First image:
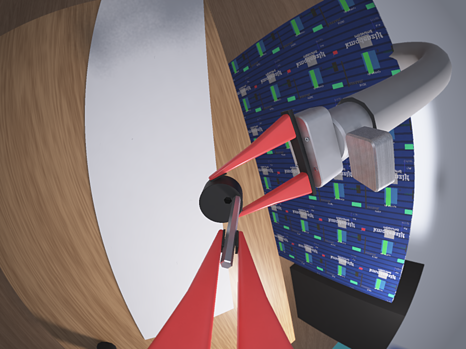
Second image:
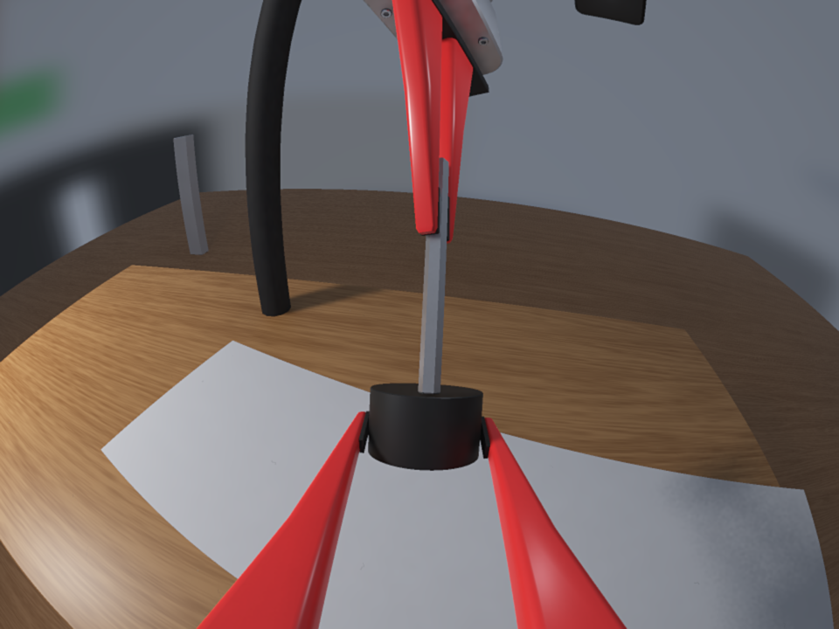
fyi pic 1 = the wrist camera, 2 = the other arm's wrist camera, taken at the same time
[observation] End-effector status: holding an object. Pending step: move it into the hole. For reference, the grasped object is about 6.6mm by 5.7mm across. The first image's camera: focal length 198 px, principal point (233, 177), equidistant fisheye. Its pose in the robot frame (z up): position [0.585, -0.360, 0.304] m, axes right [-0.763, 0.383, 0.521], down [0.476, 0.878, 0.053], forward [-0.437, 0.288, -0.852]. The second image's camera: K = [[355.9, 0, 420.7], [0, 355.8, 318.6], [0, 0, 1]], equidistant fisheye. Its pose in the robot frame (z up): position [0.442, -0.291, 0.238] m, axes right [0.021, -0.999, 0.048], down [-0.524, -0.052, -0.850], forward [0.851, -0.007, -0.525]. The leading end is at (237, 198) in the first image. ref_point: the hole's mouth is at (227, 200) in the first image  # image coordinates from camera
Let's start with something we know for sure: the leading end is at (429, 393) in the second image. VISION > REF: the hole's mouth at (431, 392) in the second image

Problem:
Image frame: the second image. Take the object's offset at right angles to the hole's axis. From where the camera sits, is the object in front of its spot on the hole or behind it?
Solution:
in front

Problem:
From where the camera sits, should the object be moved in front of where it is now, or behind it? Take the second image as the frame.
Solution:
behind

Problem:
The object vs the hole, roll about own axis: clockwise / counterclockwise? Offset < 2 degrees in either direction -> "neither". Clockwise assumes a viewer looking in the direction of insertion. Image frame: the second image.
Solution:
Clockwise

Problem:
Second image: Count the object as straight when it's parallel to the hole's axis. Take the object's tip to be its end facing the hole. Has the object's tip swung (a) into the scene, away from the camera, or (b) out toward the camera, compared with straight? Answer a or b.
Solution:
b

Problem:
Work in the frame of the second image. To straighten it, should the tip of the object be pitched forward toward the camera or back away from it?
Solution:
The tip should be pitched back away from the camera.
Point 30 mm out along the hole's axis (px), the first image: (225, 218)
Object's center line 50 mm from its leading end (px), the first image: (231, 233)
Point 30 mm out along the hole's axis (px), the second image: (436, 298)
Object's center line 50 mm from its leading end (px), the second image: (436, 233)
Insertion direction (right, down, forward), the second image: [-0.05, 1.00, -0.08]
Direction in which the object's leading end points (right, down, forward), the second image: [-0.05, 0.99, -0.14]
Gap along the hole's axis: 0.6 mm
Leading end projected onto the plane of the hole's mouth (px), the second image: (428, 395)
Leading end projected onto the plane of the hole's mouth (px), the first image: (237, 198)
